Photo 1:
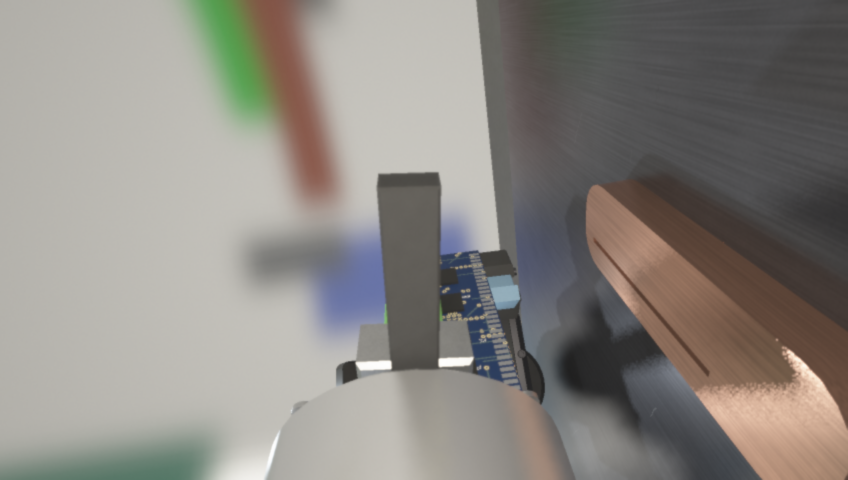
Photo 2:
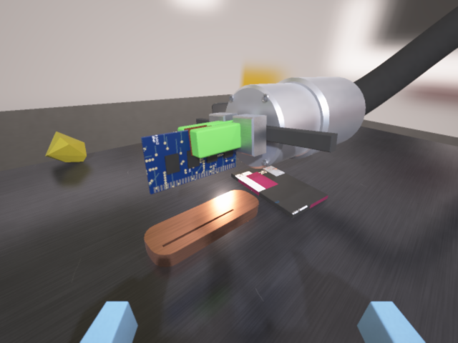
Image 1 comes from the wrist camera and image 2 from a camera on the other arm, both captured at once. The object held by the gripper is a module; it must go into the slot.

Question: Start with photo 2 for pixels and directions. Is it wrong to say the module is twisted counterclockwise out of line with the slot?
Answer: Yes

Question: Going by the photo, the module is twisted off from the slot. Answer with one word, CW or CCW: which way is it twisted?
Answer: CW

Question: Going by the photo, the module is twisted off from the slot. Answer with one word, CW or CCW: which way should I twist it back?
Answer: CCW

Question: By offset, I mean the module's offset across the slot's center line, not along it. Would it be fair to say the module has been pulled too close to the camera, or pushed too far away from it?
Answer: pulled

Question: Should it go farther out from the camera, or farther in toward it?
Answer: Farther out from the camera, 1.9 mm.

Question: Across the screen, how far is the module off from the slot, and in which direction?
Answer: 2.4 mm to the left

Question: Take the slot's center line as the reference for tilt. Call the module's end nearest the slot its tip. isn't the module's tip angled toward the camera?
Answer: yes

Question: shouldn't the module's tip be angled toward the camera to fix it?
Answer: no

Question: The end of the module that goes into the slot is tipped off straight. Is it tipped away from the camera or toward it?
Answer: toward
